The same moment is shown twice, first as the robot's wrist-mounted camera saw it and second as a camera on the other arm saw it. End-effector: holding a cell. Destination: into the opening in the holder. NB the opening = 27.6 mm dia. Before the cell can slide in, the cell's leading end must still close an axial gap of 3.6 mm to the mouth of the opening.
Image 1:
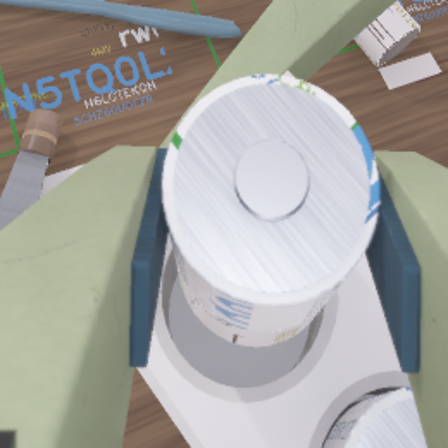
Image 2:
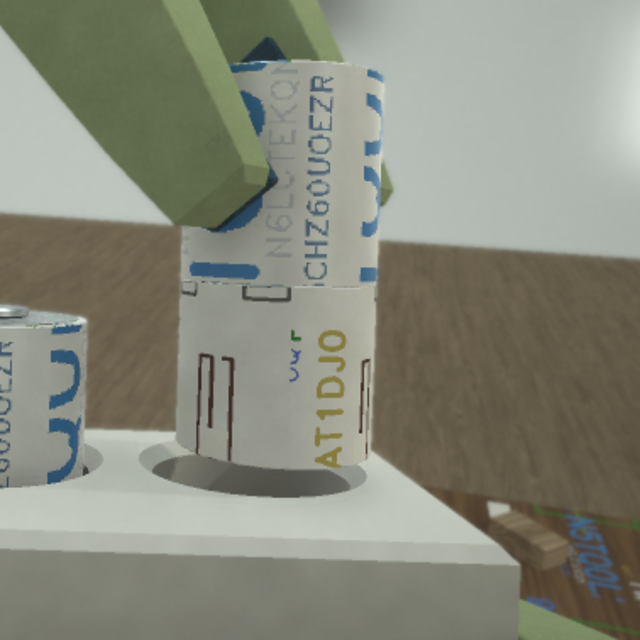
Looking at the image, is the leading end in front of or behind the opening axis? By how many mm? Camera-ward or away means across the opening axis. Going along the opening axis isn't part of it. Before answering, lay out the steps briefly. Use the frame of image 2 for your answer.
Leading end at (270, 445), opening at (249, 463)
Gap along the axis ≈ 3.6 mm
Pushed straight in, it lands at (269, 472)
Its miss has a component of 6.9 px toward the viewer
Scale that way ≈ 1.84 px/mm
Offset = 6.9 / 1.84 = 3.8 mm
Answer: In front, 3.8 mm
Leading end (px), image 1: (255, 255)
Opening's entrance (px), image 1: (243, 287)
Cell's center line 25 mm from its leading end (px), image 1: (261, 224)
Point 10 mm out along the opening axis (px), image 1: (245, 278)
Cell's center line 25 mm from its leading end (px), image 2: (276, 263)
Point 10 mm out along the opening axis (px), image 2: (251, 393)
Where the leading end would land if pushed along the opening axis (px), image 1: (254, 259)
